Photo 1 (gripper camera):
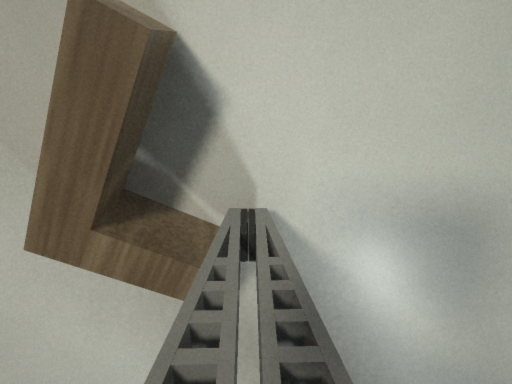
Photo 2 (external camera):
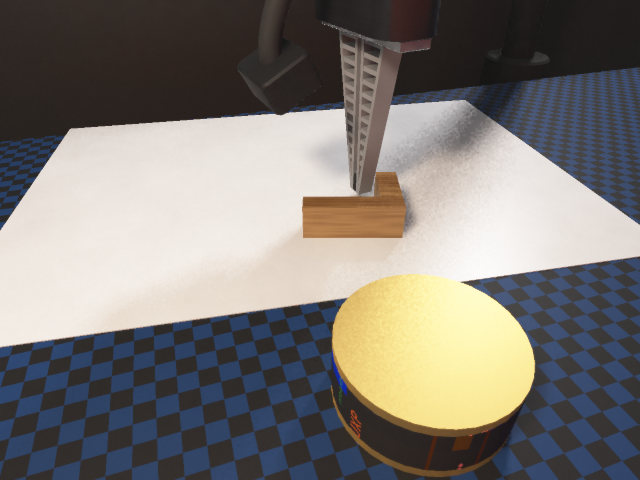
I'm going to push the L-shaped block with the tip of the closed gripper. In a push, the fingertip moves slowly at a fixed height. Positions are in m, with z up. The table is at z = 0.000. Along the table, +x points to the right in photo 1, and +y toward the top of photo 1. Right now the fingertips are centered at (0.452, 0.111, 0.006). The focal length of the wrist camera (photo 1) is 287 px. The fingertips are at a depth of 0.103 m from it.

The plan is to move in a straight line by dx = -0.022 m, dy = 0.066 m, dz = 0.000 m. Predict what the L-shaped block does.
It slides, and turns counterclockwise by about 15° (seen from above).
